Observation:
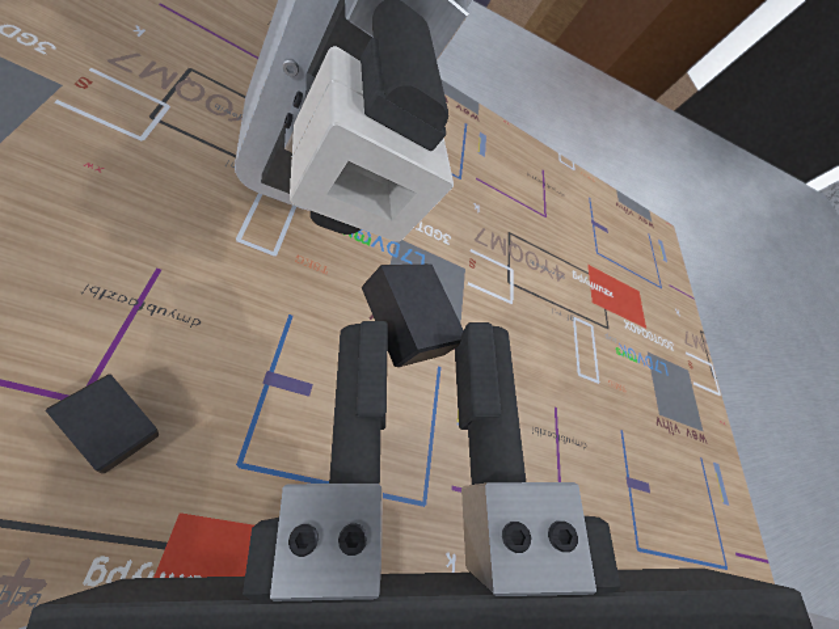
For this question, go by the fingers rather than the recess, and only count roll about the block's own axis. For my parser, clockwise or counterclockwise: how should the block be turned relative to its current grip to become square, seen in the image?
counterclockwise

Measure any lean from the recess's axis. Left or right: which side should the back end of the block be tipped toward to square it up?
Left

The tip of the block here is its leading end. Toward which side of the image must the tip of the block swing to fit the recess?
Right

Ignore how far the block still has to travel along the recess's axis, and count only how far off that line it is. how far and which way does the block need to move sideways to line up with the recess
4.0 mm left

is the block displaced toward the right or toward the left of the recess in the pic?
toward the right

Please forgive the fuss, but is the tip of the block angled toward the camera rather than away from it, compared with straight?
Yes

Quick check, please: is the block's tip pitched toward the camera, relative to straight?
Yes

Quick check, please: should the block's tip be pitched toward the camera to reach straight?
No

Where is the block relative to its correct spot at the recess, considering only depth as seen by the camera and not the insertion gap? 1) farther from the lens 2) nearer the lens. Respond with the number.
1

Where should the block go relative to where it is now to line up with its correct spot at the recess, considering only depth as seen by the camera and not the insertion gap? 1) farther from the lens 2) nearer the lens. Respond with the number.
2
